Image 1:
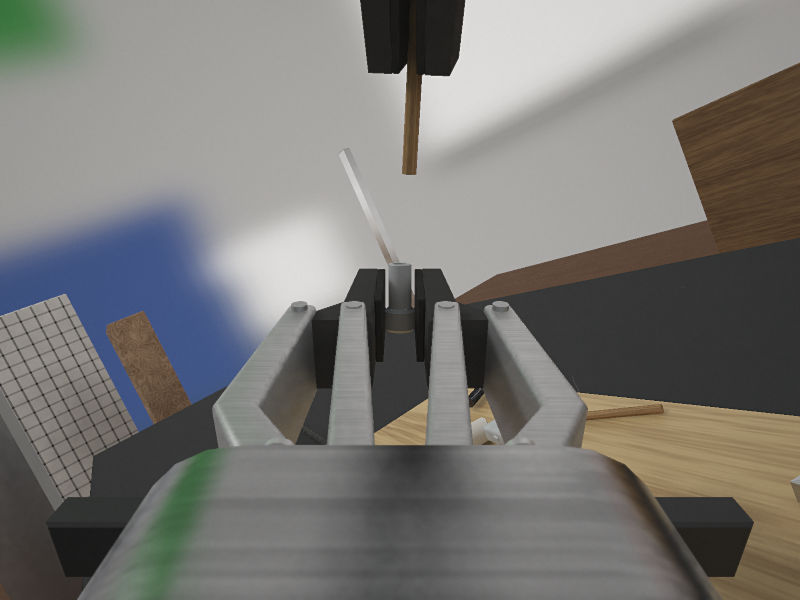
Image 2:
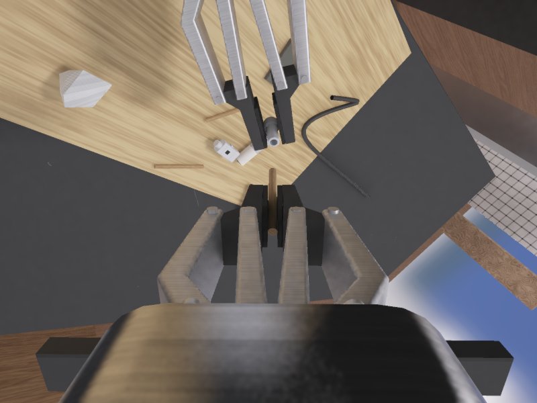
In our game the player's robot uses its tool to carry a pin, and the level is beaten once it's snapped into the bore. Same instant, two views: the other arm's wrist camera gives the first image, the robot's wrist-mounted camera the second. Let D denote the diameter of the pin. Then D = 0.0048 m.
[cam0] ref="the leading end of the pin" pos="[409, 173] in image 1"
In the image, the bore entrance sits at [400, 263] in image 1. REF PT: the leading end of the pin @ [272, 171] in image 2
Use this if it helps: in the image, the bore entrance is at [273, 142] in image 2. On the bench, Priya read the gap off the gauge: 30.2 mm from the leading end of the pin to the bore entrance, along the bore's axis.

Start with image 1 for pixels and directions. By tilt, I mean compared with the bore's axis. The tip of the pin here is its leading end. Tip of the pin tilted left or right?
Left
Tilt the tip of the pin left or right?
Right
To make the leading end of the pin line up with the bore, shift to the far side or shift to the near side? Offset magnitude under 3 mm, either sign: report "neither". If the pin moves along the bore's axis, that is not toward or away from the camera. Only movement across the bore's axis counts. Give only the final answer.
neither
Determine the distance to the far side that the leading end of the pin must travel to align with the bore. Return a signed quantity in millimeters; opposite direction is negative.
2.3
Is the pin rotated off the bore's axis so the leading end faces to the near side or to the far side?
far side
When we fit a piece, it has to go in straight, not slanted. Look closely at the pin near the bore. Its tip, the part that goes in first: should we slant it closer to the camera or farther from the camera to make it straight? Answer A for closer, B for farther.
A
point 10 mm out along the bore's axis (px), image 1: [400, 234]
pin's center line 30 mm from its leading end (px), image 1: [414, 74]
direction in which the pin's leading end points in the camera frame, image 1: [-0.05, 0.92, 0.40]
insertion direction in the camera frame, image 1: [0.00, 0.98, 0.19]
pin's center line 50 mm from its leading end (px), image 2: [272, 223]
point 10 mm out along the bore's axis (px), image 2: [275, 151]
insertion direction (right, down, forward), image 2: [-0.08, -0.76, 0.65]
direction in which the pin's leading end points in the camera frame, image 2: [0.01, -0.61, 0.79]
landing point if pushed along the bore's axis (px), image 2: [268, 140]
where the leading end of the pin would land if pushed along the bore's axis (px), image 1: [408, 264]
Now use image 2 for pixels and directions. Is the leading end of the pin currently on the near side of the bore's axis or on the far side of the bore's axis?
near side
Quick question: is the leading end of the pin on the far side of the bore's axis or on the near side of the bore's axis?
near side
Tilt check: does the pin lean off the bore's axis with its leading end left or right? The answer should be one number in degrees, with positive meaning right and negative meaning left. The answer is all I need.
4
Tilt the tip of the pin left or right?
Left
